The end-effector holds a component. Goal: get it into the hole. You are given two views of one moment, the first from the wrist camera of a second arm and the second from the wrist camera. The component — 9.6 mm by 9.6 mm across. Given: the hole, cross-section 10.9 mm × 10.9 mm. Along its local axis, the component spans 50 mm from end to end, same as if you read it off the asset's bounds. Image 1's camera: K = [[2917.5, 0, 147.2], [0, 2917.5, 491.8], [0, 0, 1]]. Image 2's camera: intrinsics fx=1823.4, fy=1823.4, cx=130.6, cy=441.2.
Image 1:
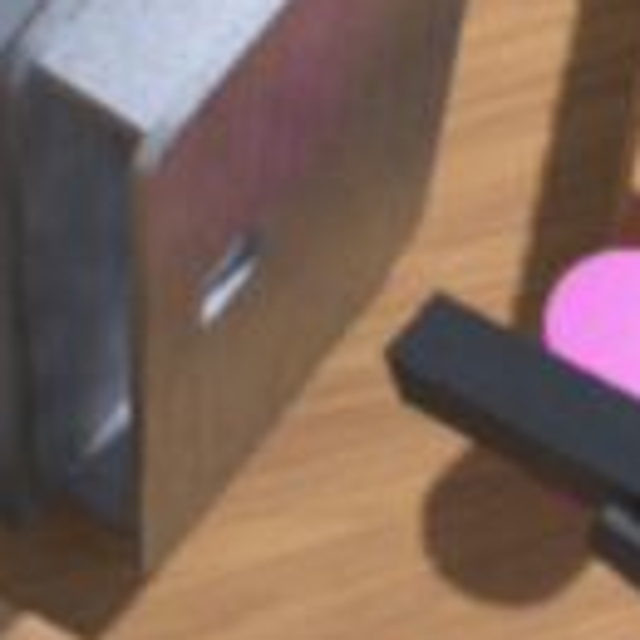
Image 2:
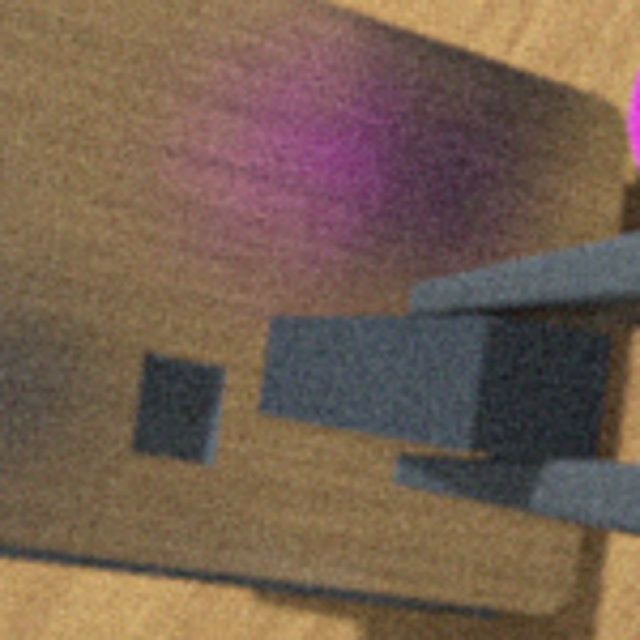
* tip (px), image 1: (418, 345)
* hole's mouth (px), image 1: (234, 268)
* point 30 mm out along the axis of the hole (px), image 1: (460, 413)
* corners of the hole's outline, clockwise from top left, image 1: (264, 209), (260, 256), (204, 325), (207, 280)
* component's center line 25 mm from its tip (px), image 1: (600, 445)
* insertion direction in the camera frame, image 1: [-0.81, -0.54, 0.23]
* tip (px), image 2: (311, 370)
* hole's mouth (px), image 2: (179, 409)
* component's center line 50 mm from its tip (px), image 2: (539, 392)
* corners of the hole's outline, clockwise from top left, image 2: (144, 350), (227, 367), (213, 466), (130, 452)
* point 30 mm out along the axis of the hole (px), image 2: (360, 414)
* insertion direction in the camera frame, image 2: [-0.54, -0.03, 0.84]
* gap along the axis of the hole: 22 mm
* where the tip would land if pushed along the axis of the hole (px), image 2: (184, 371)
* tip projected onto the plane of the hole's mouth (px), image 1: (255, 241)
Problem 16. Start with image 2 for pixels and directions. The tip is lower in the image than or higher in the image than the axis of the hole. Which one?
higher
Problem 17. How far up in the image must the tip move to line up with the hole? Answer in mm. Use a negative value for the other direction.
-4
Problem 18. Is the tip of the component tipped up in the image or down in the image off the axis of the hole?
up
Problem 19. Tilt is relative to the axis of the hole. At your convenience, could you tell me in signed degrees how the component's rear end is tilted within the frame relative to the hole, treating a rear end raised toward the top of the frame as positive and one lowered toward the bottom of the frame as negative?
-2.2°
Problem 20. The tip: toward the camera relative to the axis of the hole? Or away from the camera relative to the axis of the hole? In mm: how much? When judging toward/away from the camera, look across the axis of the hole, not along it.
away, 1 mm
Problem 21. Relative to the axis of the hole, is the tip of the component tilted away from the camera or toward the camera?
away
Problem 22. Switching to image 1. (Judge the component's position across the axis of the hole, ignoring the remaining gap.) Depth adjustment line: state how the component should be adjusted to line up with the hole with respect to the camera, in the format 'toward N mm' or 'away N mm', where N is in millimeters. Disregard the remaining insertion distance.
toward 2 mm
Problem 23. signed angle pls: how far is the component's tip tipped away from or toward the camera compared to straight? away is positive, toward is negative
+19.3°
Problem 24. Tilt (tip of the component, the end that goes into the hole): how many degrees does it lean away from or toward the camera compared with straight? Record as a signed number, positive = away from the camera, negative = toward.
19.3°
